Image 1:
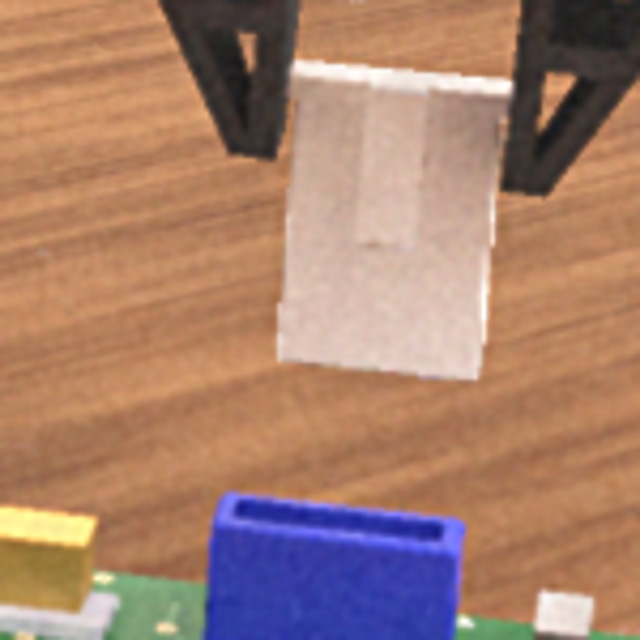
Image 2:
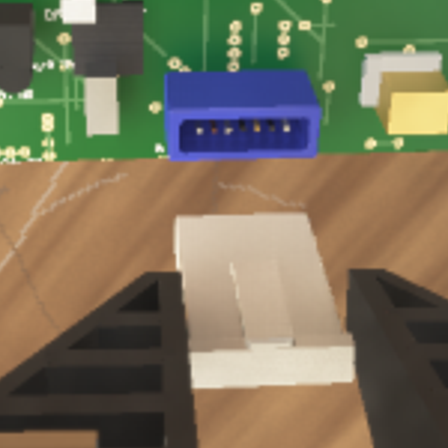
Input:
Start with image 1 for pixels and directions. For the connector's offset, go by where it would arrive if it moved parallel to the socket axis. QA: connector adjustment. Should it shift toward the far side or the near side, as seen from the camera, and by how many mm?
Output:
Near side, 6.5 mm
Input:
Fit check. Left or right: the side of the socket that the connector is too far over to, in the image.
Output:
Right
